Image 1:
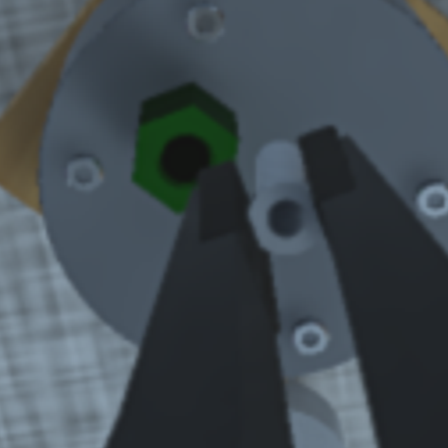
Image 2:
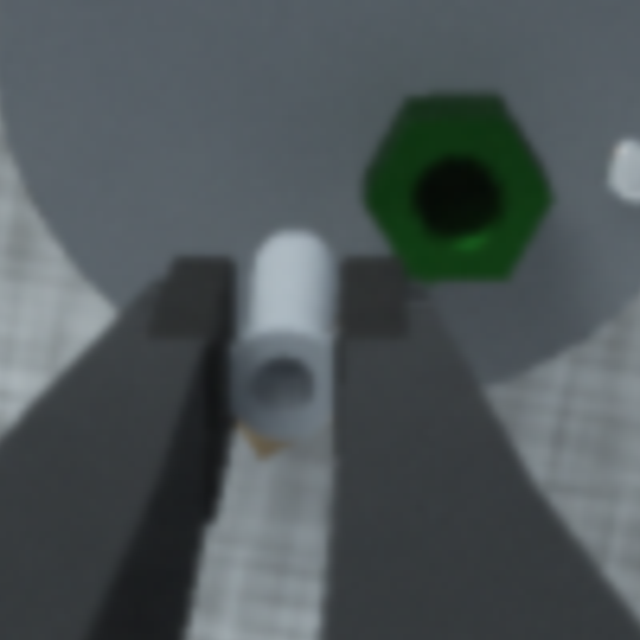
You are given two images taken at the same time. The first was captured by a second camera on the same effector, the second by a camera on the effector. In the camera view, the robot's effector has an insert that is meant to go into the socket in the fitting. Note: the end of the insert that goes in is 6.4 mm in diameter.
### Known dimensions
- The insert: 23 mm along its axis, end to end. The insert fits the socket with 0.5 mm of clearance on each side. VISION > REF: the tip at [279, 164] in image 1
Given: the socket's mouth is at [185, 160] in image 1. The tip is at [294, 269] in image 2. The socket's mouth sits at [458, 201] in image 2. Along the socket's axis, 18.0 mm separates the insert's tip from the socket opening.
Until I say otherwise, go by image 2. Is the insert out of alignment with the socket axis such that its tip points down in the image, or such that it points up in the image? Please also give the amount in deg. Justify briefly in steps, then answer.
Tip at [294, 269]
20 mm back along its center line: [285, 366]
If it were straight, that would be at [283, 340]
The difference has a component of 26.7 px down in the image
At about 13.04 px/mm, that's 26.7 / 13.04 = 2.0 mm
Its tail end leans asin(2.0 / 20) = 6° that way, so its tip points up in the image
So: 6 degrees up

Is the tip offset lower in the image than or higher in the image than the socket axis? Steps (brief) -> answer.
Tip at [294, 269], socket at [458, 201]
Gap along the axis ≈ 18.0 mm
Pushed straight in, it lands at [302, 216]
Its miss has a component of 15.2 px down in the image
Scale that way ≈ 10.79 px/mm
Offset = 15.2 / 10.79 = 1.4 mm
So: lower
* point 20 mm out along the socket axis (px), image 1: [184, 213]
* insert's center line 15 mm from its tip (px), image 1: [283, 197]
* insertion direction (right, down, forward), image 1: [0.02, -0.30, 0.95]
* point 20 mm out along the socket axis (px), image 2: [467, 258]
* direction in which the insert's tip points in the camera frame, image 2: [-0.01, -0.33, 0.95]
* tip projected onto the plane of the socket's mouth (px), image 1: [271, 121]

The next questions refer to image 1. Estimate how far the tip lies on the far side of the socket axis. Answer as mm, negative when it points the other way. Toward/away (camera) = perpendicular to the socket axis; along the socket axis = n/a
-5.0

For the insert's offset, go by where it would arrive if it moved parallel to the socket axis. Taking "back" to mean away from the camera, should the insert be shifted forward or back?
back
